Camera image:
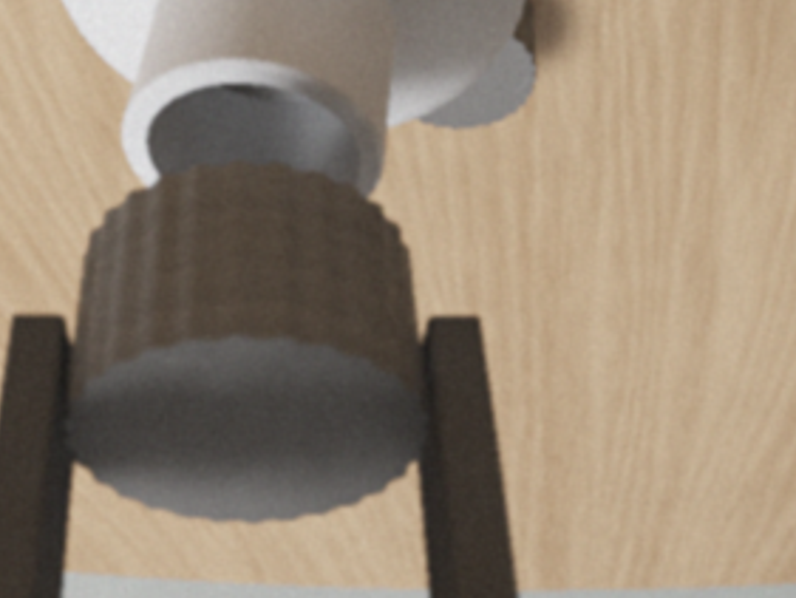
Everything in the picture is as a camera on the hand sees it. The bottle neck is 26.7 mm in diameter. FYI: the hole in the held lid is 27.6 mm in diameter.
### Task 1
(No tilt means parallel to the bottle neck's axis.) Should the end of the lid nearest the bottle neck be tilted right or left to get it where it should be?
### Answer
right
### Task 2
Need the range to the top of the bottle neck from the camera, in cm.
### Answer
11.4 cm
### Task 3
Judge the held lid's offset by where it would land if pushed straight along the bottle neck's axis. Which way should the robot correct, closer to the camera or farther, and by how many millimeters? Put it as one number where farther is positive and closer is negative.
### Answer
-1.0 mm
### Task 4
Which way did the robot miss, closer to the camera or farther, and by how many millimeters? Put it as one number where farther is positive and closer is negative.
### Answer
+1.0 mm
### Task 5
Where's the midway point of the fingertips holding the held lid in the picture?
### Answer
(246, 358)
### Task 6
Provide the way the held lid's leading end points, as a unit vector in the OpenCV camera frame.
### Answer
[-0.01, -0.76, 0.65]
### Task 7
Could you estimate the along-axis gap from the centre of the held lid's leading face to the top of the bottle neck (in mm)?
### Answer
13.5
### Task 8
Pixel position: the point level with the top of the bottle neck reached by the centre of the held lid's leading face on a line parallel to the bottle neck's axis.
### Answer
(265, 165)
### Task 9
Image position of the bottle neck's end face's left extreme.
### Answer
(126, 136)
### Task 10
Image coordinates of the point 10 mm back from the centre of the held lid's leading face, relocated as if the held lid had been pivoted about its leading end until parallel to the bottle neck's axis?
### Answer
(232, 368)
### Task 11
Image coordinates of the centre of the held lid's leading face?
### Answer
(247, 276)
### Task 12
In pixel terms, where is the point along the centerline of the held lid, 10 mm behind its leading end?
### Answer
(246, 364)
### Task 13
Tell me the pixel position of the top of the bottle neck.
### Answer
(251, 157)
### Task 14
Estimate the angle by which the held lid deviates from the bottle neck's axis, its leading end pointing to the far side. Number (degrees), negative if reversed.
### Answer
6
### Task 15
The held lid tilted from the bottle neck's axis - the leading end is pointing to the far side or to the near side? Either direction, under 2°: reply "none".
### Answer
far side
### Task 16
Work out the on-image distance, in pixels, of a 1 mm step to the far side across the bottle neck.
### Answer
6.3
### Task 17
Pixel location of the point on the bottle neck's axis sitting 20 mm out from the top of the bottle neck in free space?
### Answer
(222, 327)
